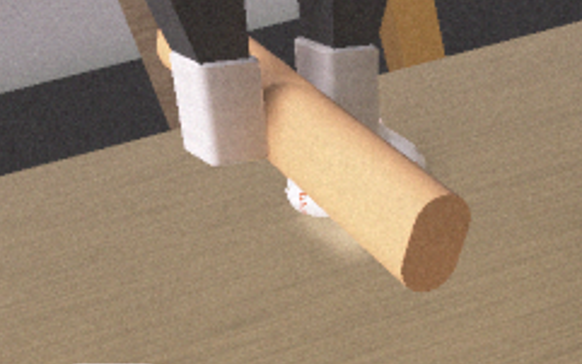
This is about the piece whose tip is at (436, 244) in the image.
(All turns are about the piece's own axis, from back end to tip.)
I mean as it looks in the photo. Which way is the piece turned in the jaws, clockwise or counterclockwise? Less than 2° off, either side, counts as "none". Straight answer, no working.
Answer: clockwise

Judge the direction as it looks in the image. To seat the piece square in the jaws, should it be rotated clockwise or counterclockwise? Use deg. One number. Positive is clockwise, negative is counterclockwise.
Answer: -15

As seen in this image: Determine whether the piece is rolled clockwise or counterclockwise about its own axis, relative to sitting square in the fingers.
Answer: clockwise
